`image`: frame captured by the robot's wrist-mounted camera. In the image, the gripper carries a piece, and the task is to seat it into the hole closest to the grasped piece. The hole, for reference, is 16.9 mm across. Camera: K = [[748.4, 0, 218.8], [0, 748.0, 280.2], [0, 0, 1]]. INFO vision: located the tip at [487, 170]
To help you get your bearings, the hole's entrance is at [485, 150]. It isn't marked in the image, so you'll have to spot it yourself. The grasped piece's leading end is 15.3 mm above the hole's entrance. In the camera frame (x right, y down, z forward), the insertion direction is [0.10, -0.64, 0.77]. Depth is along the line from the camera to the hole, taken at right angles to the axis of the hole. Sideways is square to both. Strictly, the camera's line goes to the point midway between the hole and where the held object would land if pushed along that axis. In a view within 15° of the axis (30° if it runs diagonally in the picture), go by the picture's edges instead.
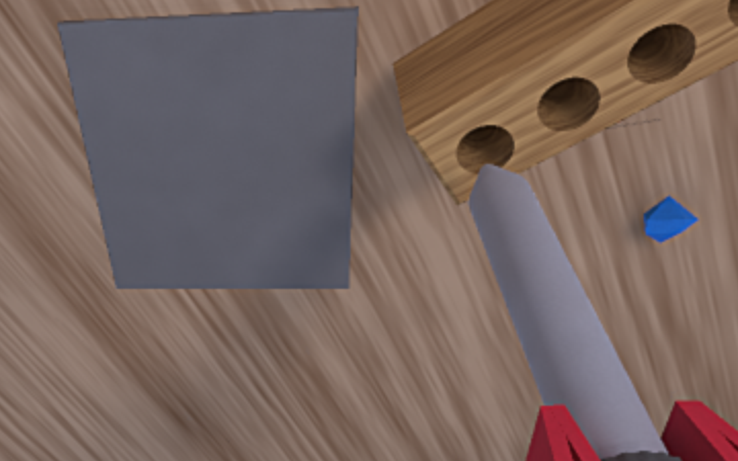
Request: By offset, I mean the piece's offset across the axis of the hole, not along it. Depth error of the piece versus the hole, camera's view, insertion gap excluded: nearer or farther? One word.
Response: nearer
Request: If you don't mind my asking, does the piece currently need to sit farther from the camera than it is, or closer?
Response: farther
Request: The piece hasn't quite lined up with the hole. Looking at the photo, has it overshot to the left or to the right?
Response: It has overshot to the left.
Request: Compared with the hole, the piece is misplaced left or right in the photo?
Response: Left
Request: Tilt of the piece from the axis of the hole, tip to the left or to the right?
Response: Left
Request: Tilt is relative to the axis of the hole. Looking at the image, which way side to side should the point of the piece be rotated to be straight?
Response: Right
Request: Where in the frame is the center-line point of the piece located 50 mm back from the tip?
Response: [536, 281]
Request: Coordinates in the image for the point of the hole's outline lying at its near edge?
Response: [477, 127]
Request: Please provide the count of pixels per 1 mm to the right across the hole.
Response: 3.6
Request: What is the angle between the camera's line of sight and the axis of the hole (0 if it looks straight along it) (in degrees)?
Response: 32 degrees
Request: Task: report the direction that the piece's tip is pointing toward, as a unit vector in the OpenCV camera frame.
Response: [0.05, -0.63, 0.77]
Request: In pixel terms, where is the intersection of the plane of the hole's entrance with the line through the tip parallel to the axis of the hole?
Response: [478, 143]
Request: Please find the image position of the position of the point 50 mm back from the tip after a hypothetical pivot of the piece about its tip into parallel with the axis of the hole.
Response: [525, 282]
